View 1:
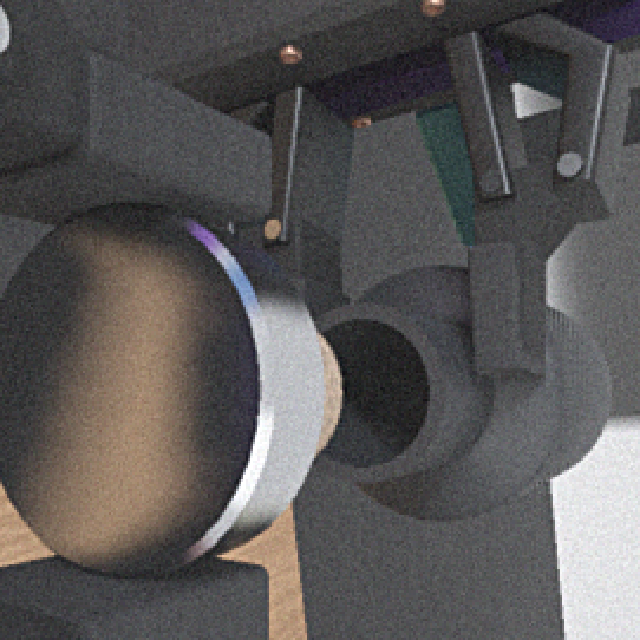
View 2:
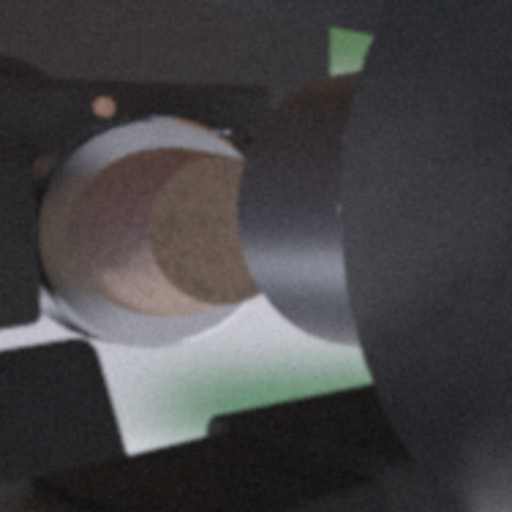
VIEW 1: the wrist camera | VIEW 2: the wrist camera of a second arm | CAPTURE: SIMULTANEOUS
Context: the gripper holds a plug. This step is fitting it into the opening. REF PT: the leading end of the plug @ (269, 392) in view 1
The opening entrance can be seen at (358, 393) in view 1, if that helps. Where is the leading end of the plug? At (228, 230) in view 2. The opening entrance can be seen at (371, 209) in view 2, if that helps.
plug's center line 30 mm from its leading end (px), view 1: (135, 391)
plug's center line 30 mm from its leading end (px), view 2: (148, 232)
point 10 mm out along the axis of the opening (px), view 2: (328, 209)
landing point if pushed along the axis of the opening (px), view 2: (372, 234)
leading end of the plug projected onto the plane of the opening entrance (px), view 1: (374, 393)
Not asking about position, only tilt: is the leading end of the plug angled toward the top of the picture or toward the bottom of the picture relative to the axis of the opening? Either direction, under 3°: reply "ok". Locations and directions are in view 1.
ok
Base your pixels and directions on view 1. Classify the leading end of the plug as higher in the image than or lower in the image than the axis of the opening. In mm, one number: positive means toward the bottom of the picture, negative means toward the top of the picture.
0.0
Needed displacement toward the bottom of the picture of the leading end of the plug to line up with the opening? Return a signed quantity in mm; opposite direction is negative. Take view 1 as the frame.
0.0
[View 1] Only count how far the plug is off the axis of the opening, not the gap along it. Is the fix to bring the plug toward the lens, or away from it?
Away from the lens, 3.4 mm.
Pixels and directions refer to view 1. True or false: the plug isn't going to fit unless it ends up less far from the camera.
False
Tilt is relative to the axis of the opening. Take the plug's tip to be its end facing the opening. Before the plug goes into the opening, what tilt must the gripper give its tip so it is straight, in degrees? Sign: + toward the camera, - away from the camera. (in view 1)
+2°
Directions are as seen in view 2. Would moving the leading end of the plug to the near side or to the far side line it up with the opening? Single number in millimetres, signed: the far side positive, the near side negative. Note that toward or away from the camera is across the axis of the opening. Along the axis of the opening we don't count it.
-0.3
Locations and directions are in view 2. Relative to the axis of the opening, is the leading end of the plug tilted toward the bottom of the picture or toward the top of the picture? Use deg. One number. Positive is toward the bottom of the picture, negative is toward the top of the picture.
-2
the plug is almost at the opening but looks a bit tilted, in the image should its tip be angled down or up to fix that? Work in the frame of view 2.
its tip should be angled down.
